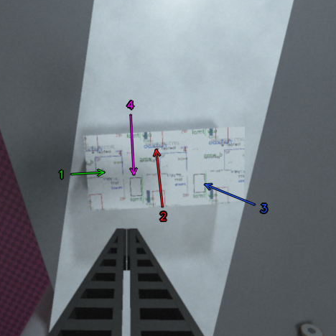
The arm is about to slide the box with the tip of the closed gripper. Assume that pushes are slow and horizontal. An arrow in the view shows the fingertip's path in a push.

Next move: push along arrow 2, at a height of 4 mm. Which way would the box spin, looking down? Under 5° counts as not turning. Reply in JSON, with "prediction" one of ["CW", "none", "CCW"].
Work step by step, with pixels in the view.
The push goes from [162, 206] to [156, 149].
In the view, it goes mostly up.
The center of mass is at [160, 166].
The push's line passes through the center of mass.
Pushing up, through the center of mass, slides it with almost no turn.
Answer: {"prediction": "none"}
